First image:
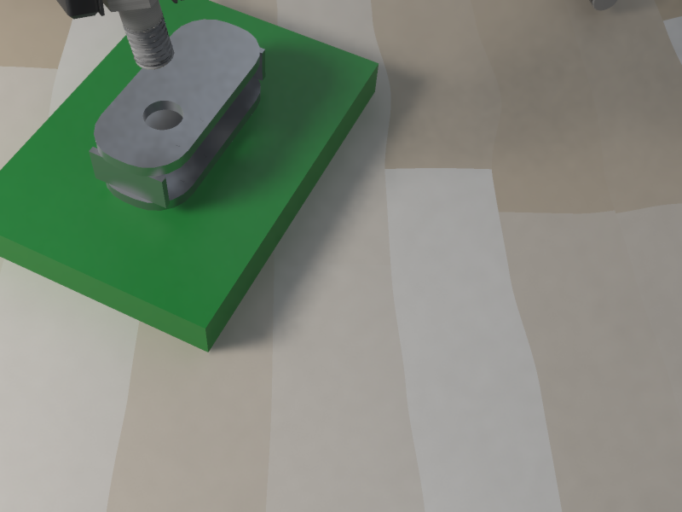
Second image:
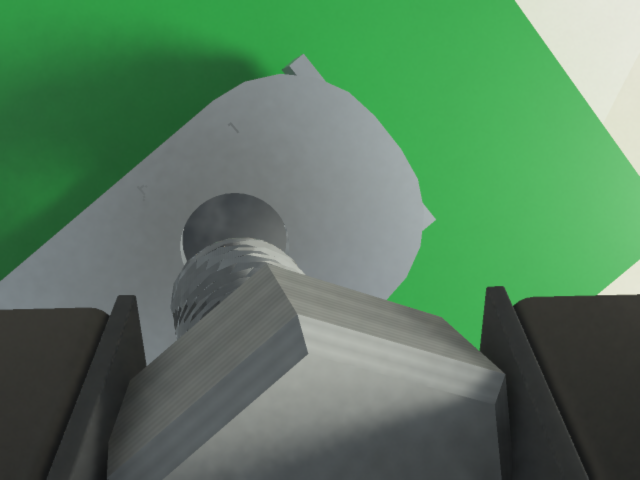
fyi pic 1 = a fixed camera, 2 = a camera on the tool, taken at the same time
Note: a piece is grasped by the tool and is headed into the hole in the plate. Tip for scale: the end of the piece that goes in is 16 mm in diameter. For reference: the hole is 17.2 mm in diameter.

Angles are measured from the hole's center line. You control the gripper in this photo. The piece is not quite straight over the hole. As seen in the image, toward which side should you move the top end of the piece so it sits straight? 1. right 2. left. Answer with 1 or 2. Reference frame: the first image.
1

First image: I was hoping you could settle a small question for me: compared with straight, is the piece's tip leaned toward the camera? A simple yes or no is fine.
Yes
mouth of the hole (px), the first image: [163, 115]
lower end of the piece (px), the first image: [154, 57]
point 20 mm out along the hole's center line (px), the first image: [158, 80]
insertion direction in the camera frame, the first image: [-0.06, 0.57, 0.82]
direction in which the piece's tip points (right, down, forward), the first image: [0.07, 0.58, 0.81]
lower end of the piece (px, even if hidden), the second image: [239, 300]
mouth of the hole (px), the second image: [235, 246]
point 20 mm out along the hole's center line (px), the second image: [237, 275]
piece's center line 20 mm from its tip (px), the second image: [268, 370]
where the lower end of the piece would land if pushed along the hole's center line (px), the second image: [235, 246]
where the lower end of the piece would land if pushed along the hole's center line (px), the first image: [163, 115]
